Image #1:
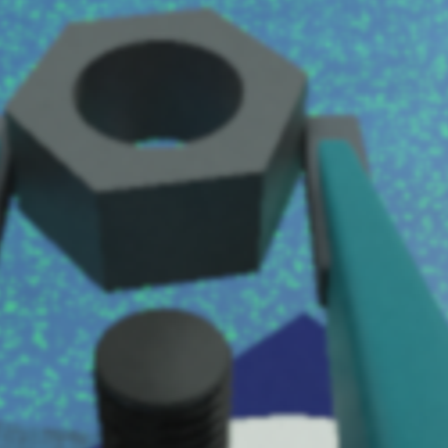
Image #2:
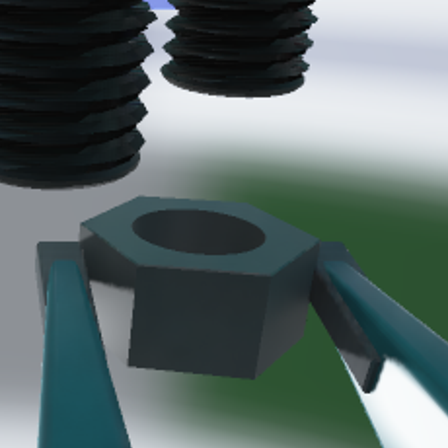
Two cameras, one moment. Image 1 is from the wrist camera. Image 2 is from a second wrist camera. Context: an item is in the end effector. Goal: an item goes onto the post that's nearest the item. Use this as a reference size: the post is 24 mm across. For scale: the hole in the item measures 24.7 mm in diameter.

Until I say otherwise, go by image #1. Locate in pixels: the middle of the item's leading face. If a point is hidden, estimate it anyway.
(161, 194)

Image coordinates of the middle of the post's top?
(161, 353)

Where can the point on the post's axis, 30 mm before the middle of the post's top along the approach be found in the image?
(156, 219)

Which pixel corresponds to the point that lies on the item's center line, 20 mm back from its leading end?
(158, 92)

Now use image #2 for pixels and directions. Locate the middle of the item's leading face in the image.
(197, 230)

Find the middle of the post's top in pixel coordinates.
(231, 80)

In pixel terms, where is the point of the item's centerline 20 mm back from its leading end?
(185, 324)

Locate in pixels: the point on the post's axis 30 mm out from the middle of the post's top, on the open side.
(207, 241)

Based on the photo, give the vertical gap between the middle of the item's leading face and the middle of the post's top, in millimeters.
30.3 mm

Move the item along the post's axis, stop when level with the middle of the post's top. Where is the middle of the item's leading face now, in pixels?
(219, 72)

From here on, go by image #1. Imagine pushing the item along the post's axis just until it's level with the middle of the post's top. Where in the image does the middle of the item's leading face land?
(165, 329)

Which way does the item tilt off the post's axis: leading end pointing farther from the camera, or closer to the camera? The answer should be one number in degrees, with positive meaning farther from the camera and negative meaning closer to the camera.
+3.4

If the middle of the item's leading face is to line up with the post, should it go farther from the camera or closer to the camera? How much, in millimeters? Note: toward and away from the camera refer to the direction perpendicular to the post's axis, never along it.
closer, 5.5 mm

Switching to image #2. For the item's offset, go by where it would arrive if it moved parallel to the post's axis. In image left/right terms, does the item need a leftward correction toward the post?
No
